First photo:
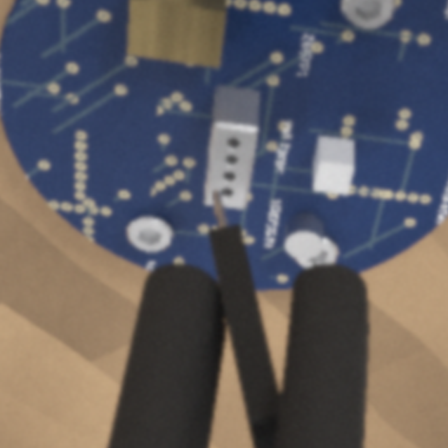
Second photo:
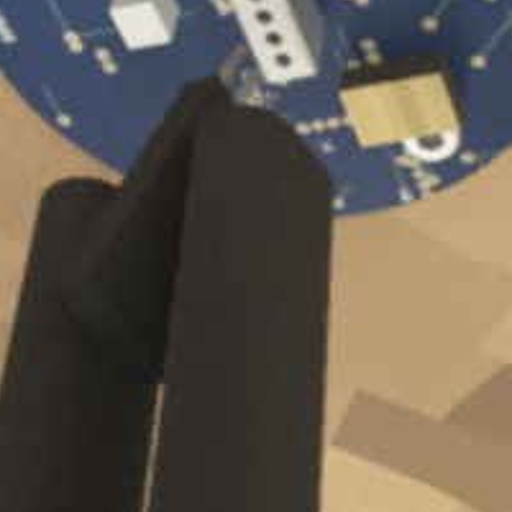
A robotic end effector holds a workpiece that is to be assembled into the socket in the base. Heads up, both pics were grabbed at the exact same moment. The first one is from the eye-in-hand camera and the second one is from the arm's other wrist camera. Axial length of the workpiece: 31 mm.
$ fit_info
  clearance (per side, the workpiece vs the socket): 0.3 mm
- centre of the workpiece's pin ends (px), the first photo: (220, 215)
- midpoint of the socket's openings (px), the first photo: (230, 169)
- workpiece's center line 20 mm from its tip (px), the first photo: (251, 358)
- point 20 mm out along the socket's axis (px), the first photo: (223, 292)
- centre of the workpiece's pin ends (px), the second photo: (264, 83)
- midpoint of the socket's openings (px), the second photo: (268, 28)
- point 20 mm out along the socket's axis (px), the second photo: (234, 181)
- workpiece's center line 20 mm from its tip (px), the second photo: (172, 237)
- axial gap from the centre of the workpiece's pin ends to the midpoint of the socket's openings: 0.80 cm
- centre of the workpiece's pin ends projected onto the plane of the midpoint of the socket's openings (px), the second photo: (276, 26)
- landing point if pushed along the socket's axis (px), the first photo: (222, 169)
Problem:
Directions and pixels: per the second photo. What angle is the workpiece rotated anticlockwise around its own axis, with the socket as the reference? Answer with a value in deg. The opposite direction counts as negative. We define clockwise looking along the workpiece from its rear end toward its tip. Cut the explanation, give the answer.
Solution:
12.6
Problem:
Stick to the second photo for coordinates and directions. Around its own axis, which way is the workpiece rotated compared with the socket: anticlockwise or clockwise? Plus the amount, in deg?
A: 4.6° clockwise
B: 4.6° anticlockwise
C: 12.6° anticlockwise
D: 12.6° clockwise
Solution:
C
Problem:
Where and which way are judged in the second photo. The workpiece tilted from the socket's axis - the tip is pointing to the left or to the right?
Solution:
right
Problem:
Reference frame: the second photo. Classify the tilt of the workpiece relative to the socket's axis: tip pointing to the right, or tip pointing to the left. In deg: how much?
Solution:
13.0° right
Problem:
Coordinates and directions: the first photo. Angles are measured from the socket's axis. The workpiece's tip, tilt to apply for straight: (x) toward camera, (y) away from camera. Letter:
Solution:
y
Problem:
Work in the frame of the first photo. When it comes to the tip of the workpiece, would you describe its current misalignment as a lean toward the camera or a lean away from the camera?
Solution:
Toward
